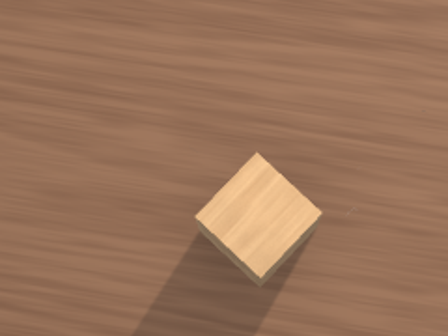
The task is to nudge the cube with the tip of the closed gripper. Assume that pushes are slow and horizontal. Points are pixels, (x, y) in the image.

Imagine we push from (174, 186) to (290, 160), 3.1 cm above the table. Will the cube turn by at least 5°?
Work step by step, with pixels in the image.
In the image, it goes mostly right.
The center of mass is at (258, 222).
The push's line passes above the center of mass.
Pushing right, above the center of mass, turns it clockwise.
Answer: Yes
